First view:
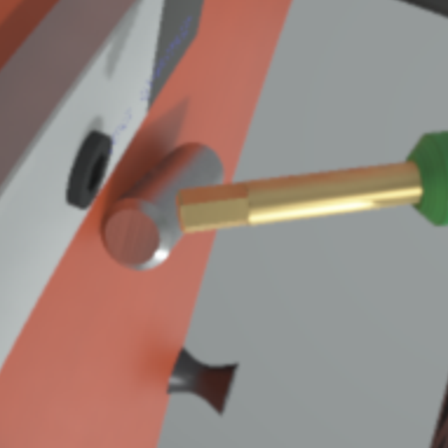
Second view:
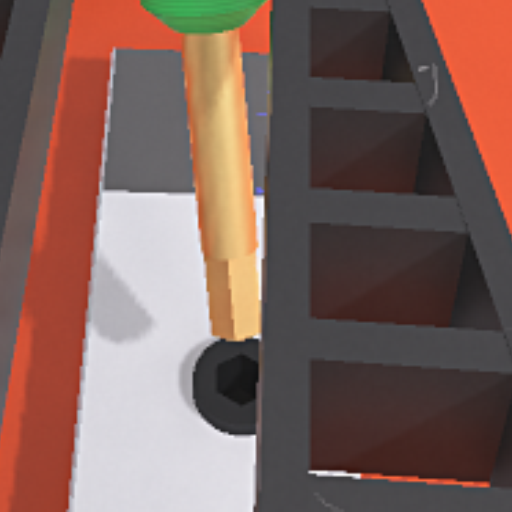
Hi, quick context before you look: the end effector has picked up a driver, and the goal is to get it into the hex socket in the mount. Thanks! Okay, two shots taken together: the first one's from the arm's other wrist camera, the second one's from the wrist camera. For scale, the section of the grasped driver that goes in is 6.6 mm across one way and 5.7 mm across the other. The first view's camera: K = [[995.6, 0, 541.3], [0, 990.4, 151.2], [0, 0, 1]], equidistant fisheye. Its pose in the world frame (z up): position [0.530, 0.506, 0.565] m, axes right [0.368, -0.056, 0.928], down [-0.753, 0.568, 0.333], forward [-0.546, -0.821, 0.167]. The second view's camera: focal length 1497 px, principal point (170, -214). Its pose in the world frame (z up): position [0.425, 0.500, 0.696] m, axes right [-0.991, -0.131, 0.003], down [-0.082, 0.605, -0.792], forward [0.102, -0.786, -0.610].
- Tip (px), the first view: (178, 211)
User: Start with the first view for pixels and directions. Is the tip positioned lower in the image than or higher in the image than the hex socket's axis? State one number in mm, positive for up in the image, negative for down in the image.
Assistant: -1.1
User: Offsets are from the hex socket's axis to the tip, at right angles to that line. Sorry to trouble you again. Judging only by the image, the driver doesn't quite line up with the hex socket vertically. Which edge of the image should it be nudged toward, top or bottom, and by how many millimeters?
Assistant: Top, 1.1 mm
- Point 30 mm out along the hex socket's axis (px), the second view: (250, 228)
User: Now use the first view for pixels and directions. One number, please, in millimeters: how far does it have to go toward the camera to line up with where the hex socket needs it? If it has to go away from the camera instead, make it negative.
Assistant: -2.2 mm
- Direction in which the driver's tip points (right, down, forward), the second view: [0.09, 0.99, 0.13]
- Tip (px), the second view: (237, 329)
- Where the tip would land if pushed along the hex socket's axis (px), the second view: (233, 396)
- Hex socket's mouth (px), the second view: (241, 379)
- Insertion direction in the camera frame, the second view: [0.00, 0.79, 0.61]
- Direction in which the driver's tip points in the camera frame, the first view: [-0.89, 0.11, -0.45]
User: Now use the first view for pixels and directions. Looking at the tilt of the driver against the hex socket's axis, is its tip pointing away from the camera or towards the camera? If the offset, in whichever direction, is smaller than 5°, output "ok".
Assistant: Towards
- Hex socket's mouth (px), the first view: (96, 172)
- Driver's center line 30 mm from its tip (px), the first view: (374, 187)
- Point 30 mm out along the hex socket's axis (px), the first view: (284, 241)
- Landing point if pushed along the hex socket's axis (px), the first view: (90, 178)
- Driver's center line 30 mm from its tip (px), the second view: (213, 78)
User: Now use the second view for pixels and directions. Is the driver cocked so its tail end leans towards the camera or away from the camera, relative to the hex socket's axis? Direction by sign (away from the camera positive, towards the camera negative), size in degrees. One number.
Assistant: 30
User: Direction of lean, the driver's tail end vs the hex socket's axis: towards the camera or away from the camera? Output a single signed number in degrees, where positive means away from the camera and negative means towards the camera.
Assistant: 30
